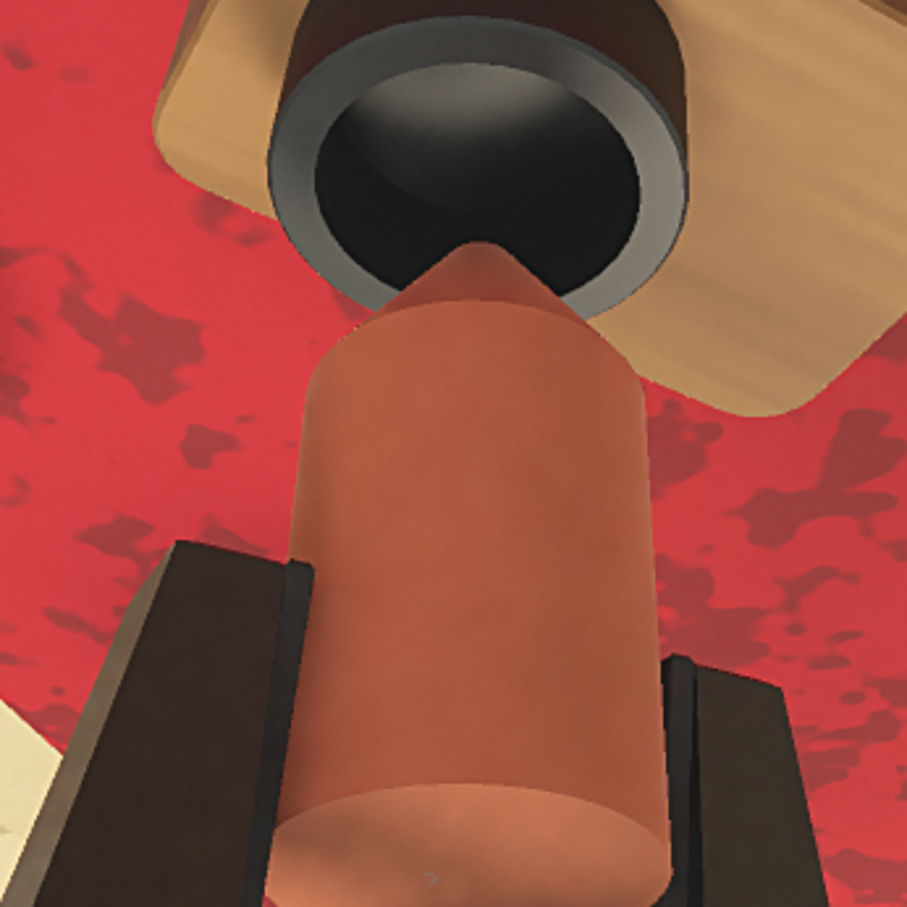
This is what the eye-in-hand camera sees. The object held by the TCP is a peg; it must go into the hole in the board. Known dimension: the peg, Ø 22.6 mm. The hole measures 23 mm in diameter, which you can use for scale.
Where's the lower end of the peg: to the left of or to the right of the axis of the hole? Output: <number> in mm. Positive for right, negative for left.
0.6
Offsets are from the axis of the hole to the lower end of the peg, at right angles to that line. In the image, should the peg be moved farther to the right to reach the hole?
No
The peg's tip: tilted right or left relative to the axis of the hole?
left
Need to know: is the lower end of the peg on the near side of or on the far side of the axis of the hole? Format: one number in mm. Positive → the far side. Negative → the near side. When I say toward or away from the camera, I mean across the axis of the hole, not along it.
5.2
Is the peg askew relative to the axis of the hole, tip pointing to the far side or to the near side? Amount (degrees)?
near side, 3 deg
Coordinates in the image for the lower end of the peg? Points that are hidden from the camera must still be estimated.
(480, 265)
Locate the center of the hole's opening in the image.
(477, 195)
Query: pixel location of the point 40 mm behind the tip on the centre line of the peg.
(466, 783)
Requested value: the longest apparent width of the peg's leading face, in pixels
66 px
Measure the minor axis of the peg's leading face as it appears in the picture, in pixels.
45 px
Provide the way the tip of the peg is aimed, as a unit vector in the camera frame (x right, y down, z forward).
[-0.01, -0.77, 0.64]
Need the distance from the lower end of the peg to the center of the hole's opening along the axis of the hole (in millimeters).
1.5 mm
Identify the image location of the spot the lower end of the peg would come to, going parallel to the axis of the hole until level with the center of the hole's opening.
(481, 250)
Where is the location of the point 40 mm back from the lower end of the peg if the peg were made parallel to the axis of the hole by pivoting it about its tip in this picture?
(433, 764)
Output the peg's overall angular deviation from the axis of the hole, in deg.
4 deg
